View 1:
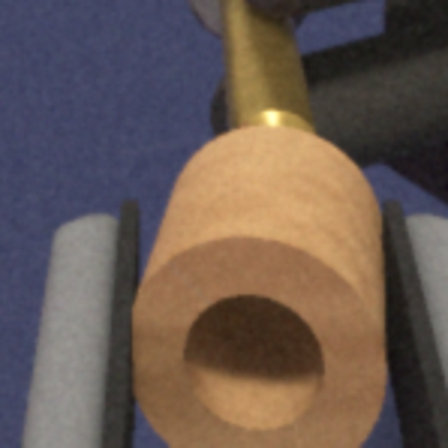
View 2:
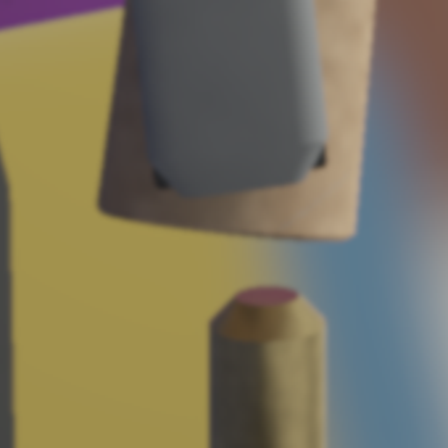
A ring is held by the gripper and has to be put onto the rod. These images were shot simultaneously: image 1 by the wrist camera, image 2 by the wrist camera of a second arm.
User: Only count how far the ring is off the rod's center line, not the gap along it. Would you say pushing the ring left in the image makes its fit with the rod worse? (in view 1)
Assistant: Yes
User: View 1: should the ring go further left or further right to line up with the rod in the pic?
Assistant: further right
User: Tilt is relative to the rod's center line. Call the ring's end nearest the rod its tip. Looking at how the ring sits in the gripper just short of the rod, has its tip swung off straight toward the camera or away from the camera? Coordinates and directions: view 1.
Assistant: Its tip has swung 8° away from the camera.
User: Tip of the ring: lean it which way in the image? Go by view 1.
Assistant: Left
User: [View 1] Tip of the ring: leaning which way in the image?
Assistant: Right
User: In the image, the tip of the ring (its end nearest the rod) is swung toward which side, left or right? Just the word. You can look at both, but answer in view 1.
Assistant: right
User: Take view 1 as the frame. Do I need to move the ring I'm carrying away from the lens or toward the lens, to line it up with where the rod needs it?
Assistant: I need to move it toward the lens.
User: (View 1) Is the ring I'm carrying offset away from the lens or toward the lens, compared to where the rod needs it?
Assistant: It's offset away from the lens.
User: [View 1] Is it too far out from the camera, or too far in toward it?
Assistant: Too far out from the camera, 2 mm.
